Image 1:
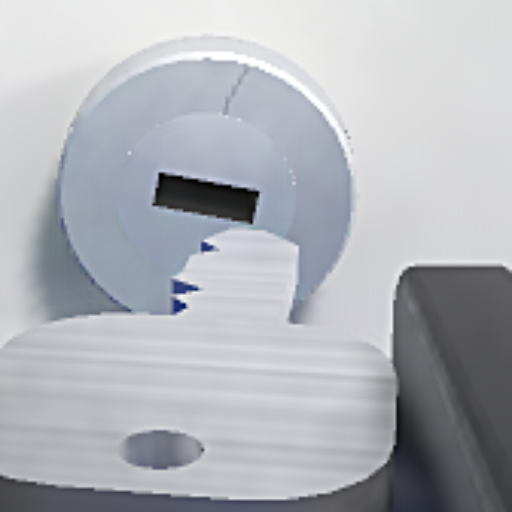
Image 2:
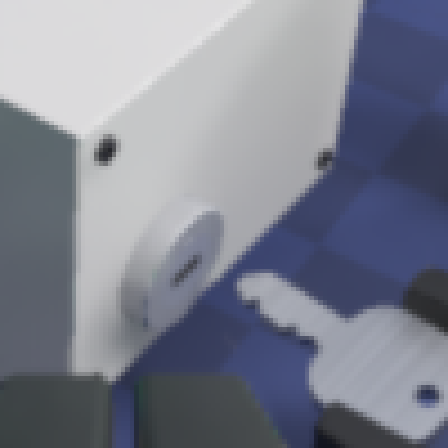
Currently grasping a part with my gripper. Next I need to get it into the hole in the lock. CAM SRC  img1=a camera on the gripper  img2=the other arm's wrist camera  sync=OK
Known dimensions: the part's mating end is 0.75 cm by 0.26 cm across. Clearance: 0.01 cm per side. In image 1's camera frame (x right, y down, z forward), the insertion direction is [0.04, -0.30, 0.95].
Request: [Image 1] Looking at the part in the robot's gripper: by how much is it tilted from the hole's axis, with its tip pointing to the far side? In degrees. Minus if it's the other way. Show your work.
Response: Tip at (247, 246)
30 mm back along its center line: (179, 432)
If it were straight, that would be at (252, 473)
The difference has a component of 35.9 px to the near side
At about 17.63 px/mm, that's 35.9 / 17.63 = 2.0 mm
Its back end leans asin(2.0 / 30) = 4° that way, so its tip points to the far side
Final answer: +4
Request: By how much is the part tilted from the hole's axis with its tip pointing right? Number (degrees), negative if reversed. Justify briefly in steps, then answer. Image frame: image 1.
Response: Tip at (247, 246)
30 mm back along its center line: (179, 432)
If it were straight, that would be at (252, 473)
The difference has a component of 73.5 px left
At about 20.0 px/mm, that's 73.5 / 20.0 = 3.7 mm
Its back end leans asin(3.7 / 30) = 7° that way, so its tip points right
Final answer: +7
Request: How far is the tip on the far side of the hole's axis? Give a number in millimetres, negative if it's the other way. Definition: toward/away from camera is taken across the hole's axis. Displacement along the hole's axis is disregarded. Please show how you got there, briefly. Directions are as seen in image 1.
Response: Image 1: tip at (247, 246), hole at (206, 198)
Image 2: tip at (242, 284), hole at (186, 270)
Let g be the gap along the axis, d the offset away from image 1's camera, and s the offset to the right in image 1
s ≈ 3.0 mm
In image 1 it looks 3.2 mm out along the axis: 0.35 g + 0.94 d - 0.04 s = 3.2
In image 2 it looks 9.0 mm out along the axis: 0.93 g + 0.31 d + 0.18 s = 9.0
Solving: g = 9.0 mm, d = 0.2 mm
Final answer: +0.2
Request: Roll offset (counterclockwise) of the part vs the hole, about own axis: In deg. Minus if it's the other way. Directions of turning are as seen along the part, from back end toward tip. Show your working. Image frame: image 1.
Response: Across its tip, its midline runs from (231, 246) to (263, 247)
Matched to the hole, that would run from (231, 243) to (263, 250)
So it's rolled about 11° counterclockwise
Final answer: +11
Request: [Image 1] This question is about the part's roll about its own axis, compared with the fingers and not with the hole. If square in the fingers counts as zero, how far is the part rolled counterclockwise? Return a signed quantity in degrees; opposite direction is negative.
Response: 0
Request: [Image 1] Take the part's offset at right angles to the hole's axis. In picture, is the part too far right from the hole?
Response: Yes
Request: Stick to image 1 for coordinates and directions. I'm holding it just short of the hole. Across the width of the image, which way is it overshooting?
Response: To the right.
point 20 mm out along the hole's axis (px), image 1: (200, 309)
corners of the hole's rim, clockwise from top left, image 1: (159, 171), (260, 190), (252, 224), (152, 205)
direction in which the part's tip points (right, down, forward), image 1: [0.16, -0.23, 0.96]
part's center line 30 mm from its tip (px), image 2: (395, 382)
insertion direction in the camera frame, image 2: [-0.80, -0.44, 0.41]
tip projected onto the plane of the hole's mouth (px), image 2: (196, 259)
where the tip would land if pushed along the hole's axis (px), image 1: (246, 201)
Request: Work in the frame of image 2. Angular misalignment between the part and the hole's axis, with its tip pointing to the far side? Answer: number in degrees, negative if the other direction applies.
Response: +7
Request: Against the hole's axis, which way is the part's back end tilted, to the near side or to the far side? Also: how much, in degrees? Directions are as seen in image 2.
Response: near side, 7°
